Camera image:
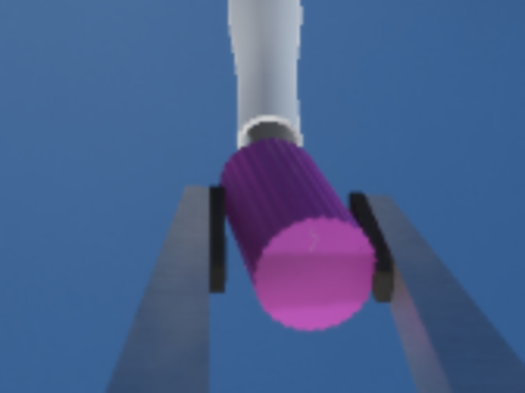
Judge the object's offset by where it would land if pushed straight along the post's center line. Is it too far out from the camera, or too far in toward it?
Too far out from the camera, 1 mm.
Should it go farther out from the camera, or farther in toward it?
Farther in toward the camera, 1 mm.
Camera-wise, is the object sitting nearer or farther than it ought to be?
farther
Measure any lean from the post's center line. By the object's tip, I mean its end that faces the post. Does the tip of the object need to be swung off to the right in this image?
Yes.
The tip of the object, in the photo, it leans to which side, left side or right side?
left
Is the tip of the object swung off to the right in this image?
No.
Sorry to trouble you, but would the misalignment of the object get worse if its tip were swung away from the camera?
Yes
